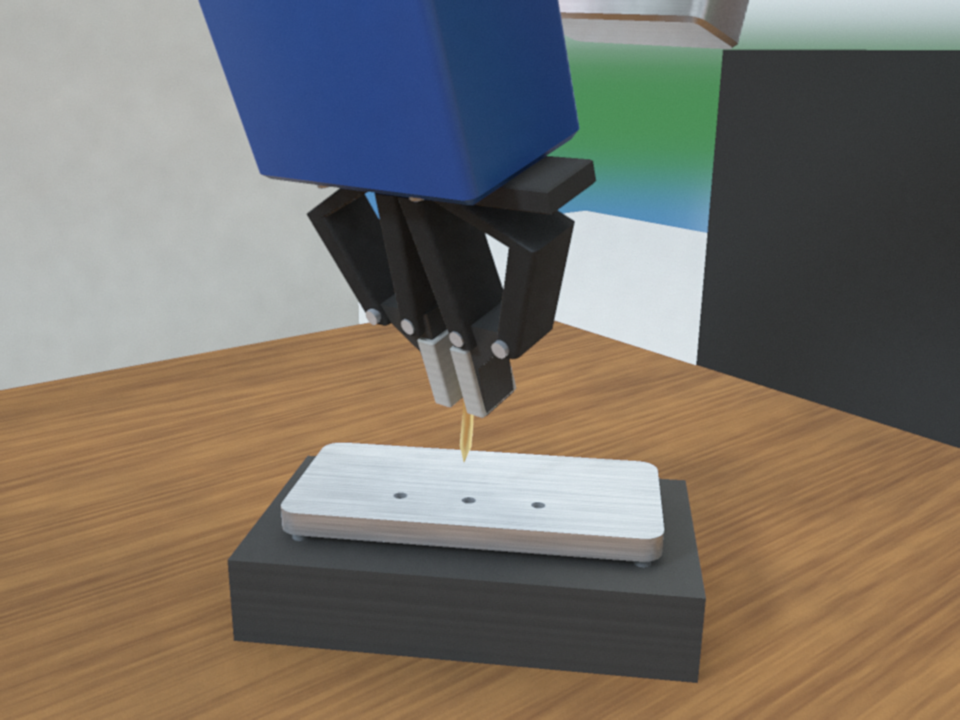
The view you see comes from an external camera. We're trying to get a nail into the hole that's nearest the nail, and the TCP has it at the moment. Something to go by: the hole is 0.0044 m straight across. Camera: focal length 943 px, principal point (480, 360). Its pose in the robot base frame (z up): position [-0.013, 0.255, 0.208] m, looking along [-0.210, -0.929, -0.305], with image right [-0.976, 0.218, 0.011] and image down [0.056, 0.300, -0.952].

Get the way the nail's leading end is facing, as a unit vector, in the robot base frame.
[0.07, -0.04, -1.00]
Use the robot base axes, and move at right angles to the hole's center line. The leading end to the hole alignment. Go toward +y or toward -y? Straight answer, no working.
+y
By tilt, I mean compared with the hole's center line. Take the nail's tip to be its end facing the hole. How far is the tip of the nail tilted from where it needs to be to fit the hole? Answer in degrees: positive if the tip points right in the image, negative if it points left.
-4°
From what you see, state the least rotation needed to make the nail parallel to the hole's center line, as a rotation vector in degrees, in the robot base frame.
[3, 4, 0]
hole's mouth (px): (468, 500)
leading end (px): (464, 461)
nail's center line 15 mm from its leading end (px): (468, 416)
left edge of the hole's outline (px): (461, 500)
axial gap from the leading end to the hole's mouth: 11.6 mm
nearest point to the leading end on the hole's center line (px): (469, 465)
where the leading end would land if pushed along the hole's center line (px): (463, 496)
